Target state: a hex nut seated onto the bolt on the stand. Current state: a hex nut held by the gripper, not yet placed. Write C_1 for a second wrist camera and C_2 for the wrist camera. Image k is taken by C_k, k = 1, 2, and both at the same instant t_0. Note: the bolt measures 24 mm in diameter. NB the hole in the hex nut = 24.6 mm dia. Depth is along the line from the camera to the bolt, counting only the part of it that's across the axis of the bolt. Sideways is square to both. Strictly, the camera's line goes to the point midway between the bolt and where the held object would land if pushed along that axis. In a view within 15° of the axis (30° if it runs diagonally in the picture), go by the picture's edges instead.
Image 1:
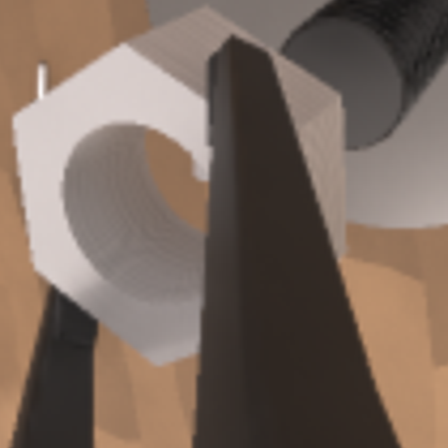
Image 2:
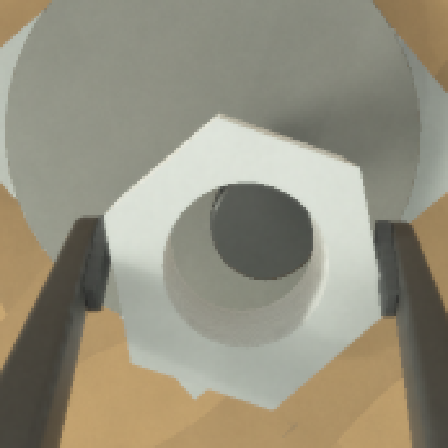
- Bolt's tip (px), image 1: [338, 87]
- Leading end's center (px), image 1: [219, 160]
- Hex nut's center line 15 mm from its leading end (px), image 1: [163, 200]
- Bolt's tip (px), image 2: [265, 227]
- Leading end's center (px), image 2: [242, 239]
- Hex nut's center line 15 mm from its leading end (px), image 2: [244, 257]
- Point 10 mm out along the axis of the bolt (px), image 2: [266, 239]
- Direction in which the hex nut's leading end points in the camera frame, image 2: [-0.05, -0.03, 1.00]
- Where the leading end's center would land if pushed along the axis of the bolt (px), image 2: [245, 203]
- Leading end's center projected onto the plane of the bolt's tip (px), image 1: [301, 84]
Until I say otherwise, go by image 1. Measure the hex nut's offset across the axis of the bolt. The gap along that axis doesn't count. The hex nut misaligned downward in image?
No
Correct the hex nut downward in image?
Yes
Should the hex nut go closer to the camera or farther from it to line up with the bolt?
Closer
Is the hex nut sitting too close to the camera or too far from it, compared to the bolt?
Too far
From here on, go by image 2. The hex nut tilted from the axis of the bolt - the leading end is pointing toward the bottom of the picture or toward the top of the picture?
Down
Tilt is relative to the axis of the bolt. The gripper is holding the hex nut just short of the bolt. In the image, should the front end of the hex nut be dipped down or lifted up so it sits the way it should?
up
